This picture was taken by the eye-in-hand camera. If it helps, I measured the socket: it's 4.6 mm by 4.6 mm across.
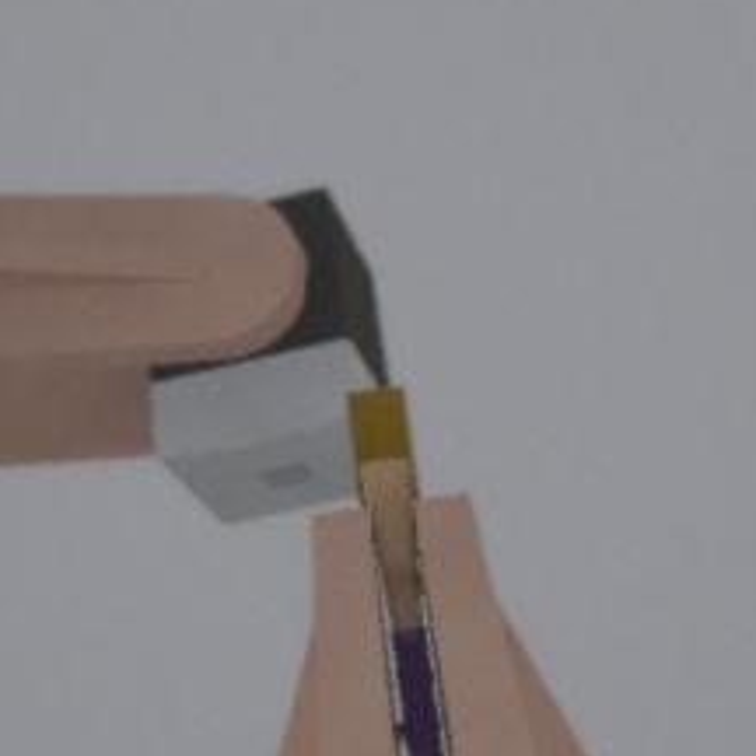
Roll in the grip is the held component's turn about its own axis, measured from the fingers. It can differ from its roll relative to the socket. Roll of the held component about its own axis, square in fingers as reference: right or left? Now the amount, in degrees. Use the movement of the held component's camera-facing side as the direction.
Can't tell exactly from this view: somewhere between 17.0 degrees left and 12.0 degrees right. A closer look or another angle would help.
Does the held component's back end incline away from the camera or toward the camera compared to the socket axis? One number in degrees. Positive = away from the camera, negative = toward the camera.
0.2
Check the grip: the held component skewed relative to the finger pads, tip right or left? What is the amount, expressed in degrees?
Left, 0.3 degrees
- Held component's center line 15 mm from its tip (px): (402, 592)
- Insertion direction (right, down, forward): [-0.15, -0.89, 0.44]
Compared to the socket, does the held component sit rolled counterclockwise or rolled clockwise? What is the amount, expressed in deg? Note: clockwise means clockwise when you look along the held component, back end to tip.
Can't tell exactly from this view: somewhere between 22.0 degrees clockwise and 6.0 degrees counterclockwise. A closer look or another angle would help.
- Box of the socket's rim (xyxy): [256, 462, 317, 489]
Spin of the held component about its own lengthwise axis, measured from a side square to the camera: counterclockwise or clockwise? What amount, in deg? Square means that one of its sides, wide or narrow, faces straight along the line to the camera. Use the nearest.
Hard to tell from this view: probably between 19.0 degrees clockwise and 10.0 degrees counterclockwise. I'd look again from closer, or from another side.
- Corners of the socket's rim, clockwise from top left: (256, 473), (304, 462), (317, 479), (270, 489)
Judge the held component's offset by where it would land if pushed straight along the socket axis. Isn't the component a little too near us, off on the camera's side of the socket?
Yes
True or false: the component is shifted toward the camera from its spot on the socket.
True
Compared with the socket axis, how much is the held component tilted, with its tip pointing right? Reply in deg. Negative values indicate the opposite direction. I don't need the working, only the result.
0.5
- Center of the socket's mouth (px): (287, 476)
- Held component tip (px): (375, 400)
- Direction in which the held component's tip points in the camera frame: [-0.14, -0.89, 0.44]
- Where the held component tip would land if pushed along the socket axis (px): (363, 319)
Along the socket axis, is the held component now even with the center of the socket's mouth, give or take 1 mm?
No
